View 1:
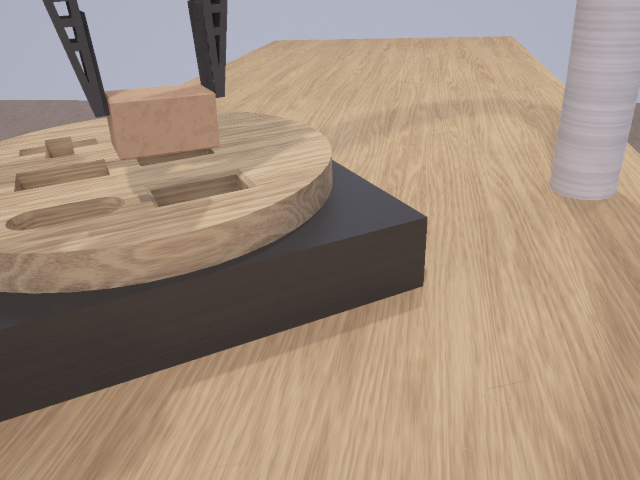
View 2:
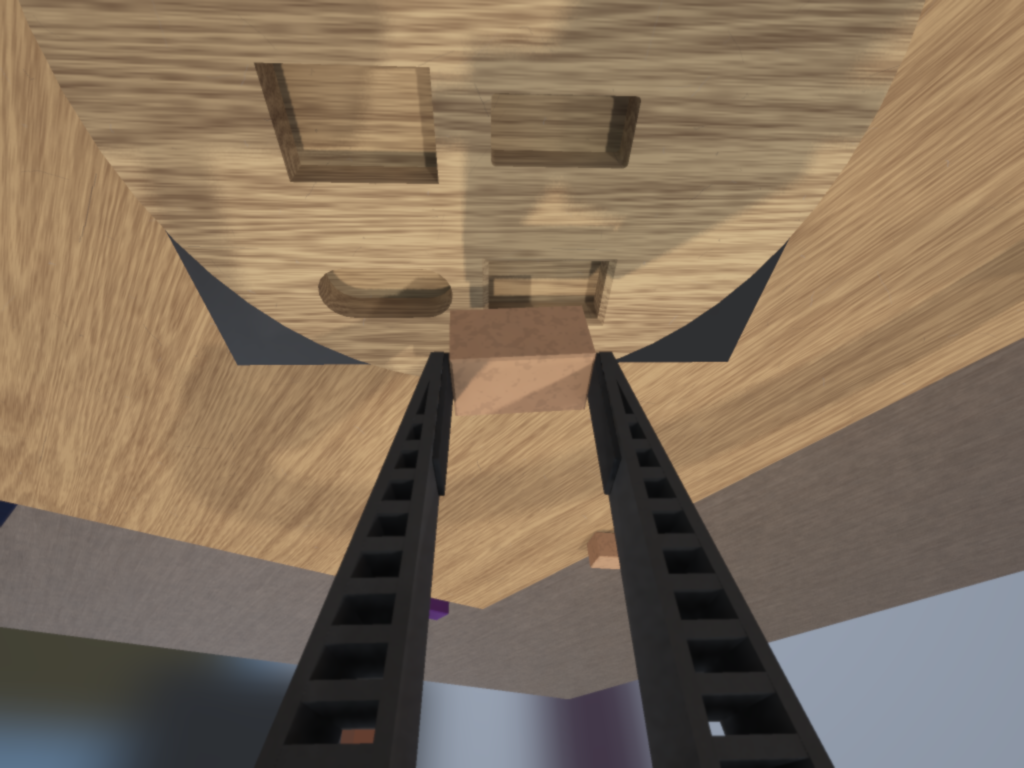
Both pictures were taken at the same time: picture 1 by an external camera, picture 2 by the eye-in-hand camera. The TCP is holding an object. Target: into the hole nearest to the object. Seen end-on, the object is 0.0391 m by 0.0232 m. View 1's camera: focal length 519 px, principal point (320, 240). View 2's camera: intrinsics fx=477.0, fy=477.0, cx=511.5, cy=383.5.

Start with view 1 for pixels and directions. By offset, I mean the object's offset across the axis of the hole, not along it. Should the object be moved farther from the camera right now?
Yes

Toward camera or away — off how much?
3.2 mm toward the camera.

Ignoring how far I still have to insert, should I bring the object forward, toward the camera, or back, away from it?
I should bring it back.

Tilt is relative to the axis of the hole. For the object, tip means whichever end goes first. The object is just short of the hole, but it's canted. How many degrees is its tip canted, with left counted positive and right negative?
+2°

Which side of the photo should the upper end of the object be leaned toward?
The left.

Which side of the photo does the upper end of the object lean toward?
The right.

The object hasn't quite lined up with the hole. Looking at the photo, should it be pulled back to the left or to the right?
It should be pulled back to the right.
